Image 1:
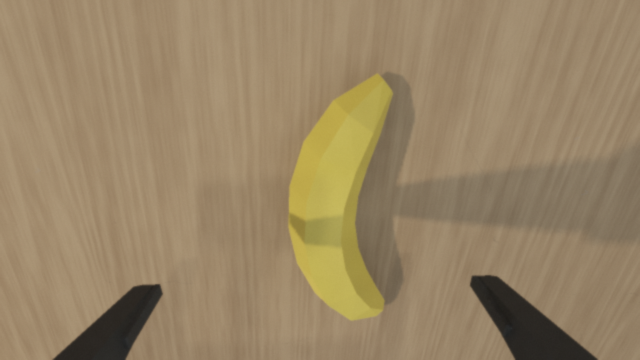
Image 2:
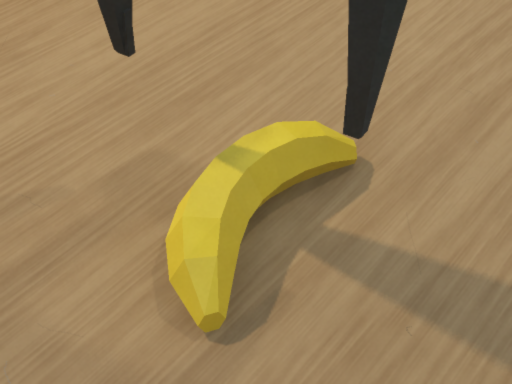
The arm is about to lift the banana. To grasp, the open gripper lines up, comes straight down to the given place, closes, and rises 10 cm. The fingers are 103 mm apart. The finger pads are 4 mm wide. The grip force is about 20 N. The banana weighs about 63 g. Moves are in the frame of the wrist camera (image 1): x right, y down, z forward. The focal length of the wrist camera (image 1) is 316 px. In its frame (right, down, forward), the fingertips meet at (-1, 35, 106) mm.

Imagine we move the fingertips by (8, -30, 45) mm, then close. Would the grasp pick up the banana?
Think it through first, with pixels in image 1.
Open fingertips: (225, 192) and (441, 187)
Their height above the table: 6 mm
Way in: clear.
The fingers overlap it by 21 mm from their tips.
Width at the pads: 31 mm
Once gripped, the pads press on it about 10° from head-on.
Weight: about 63 g
Center of mass: (336, 223), 15 mm horizontally from the middle of where it's gripped
The pads can hold that.
Answer: Yes

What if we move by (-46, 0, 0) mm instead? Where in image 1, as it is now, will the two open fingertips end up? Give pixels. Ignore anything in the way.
(23, 288) and (333, 279)

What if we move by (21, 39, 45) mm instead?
(254, 337) and (470, 330)
